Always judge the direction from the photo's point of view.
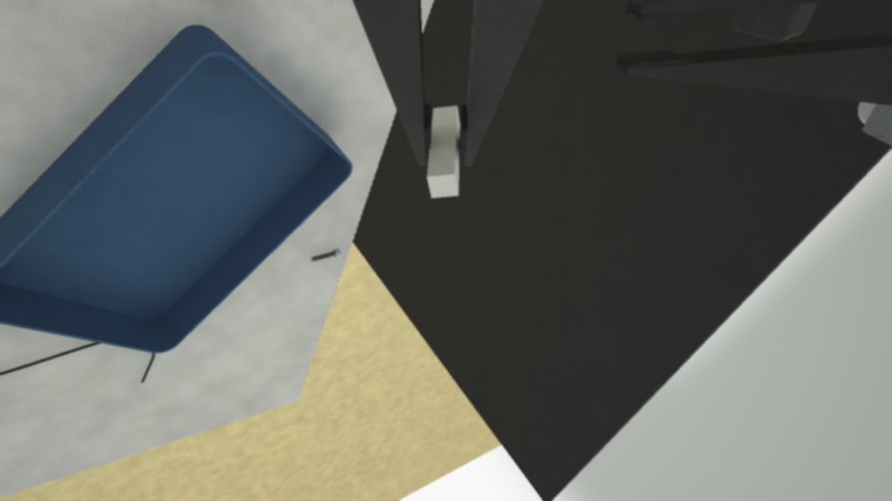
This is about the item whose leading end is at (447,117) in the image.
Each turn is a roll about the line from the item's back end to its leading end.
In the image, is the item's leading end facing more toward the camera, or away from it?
away
